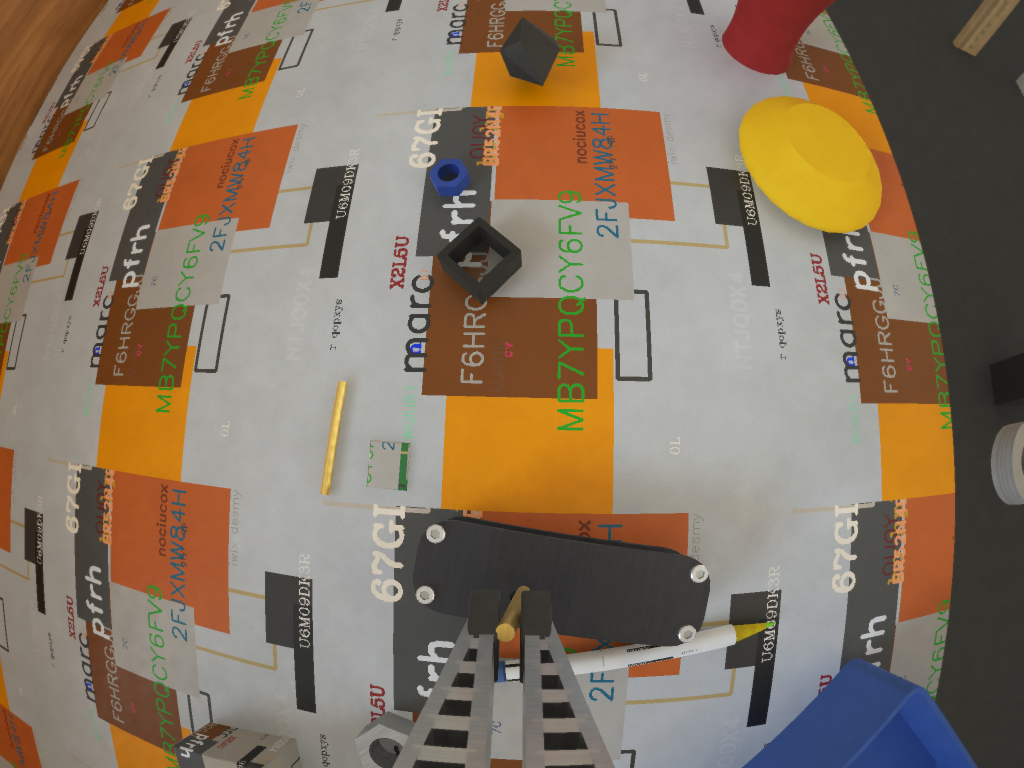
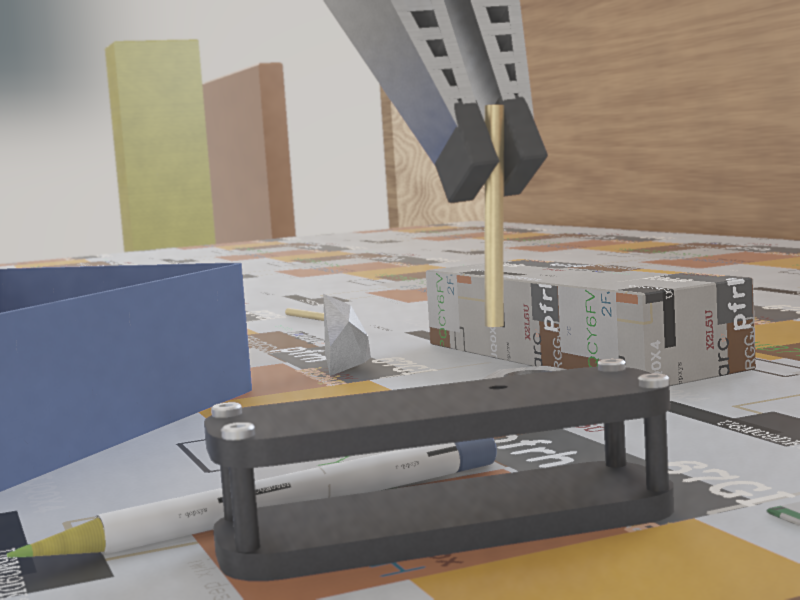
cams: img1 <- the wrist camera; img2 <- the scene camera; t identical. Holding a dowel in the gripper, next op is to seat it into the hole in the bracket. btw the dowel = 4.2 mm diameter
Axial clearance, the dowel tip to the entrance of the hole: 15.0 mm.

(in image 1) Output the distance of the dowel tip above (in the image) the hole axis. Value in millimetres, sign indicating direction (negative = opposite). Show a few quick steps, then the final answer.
Leading end at (523, 592), hole at (516, 597)
Gap along the axis ≈ 15.0 mm
Pushed straight in, it lands at (524, 583)
Its miss has a component of 13.8 px up in the image
Scale that way ≈ 2.85 px/mm
Offset = 13.8 / 2.85 = 4.8 mm
So: 4.8

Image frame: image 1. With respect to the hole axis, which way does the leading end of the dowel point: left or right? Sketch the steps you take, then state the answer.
Leading end at (523, 592)
30 mm back along its center line: (513, 614)
If it were straight, that would be at (520, 616)
The difference has a component of 6.5 px left
At about 4.06 px/mm, that's 6.5 / 4.06 = 1.6 mm
Its rear end leans asin(1.6 / 30) = 3° that way, so its leading end points right
So: Right

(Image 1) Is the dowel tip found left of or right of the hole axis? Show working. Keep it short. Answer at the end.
Leading end at (523, 592), hole at (516, 597)
Gap along the axis ≈ 15.0 mm
Pushed straight in, it lands at (524, 583)
Its miss has a component of 8.5 px right
Scale that way ≈ 2.99 px/mm
Offset = 8.5 / 2.99 = 2.8 mm
So: Right

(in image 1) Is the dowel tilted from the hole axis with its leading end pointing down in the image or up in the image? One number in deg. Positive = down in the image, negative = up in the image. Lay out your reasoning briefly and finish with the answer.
Leading end at (523, 592)
30 mm back along its center line: (513, 614)
If it were straight, that would be at (520, 616)
The difference has a component of 2.1 px up in the image
At about 3.79 px/mm, that's 2.1 / 3.79 = 0.6 mm
Its rear end leans asin(0.6 / 30) = 1° that way, so its leading end points down in the image
So: 1
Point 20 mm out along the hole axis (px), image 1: (513, 611)
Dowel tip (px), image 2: (493, 325)
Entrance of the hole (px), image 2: (498, 387)
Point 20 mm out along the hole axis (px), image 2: (493, 299)
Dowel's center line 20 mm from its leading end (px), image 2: (494, 234)
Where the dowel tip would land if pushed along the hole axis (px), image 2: (497, 392)
